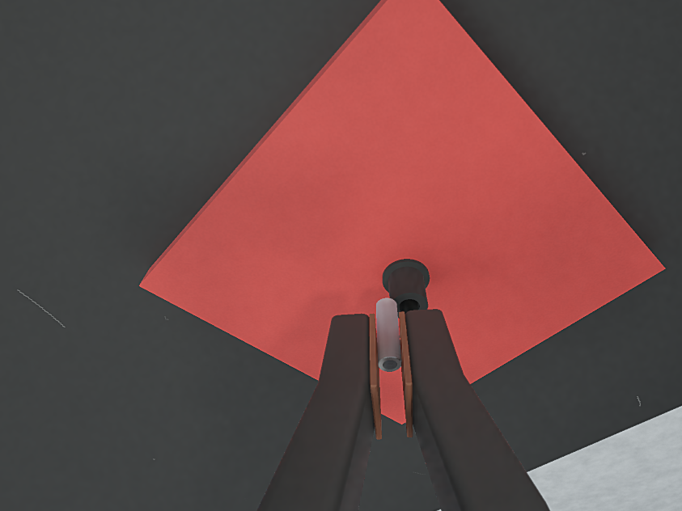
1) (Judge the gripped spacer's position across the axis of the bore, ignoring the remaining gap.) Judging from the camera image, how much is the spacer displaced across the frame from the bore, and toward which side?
6.9 mm toward the left
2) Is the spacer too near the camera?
Yes
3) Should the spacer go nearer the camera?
No
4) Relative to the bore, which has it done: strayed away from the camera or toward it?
toward
